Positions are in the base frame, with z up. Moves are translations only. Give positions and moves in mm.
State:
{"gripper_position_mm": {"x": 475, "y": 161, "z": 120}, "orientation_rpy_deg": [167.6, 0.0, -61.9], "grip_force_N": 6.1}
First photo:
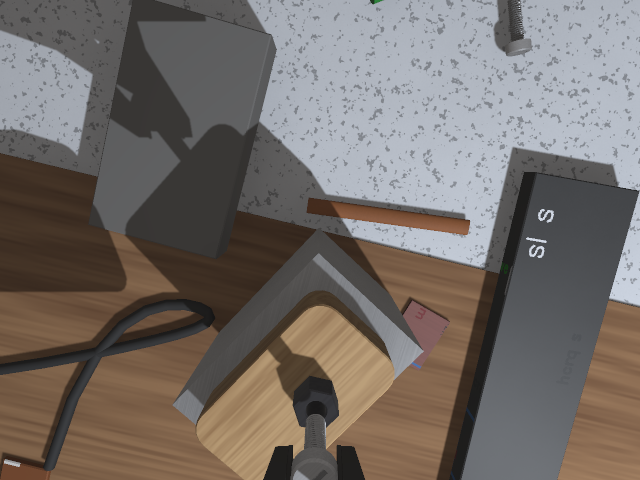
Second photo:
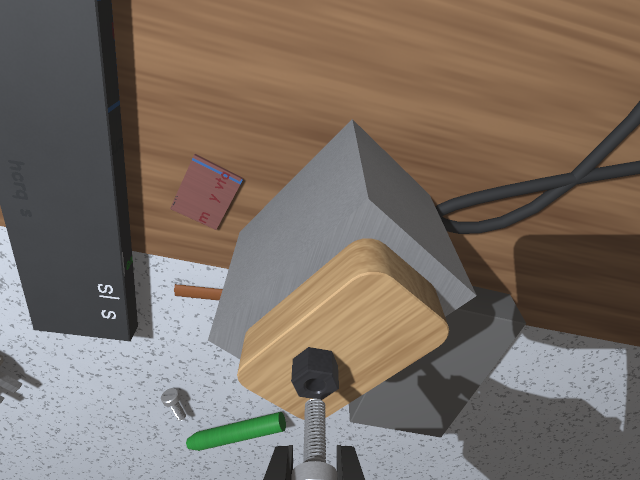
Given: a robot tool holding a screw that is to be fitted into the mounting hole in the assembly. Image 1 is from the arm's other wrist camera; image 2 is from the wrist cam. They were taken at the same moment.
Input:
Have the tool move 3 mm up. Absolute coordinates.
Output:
{"x": 475, "y": 161, "z": 123}
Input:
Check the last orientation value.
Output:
[167.6, 0.0, -61.9]
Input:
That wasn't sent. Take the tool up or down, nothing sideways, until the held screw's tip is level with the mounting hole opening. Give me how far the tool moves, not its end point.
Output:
{"x": 0, "y": 0, "z": -6}
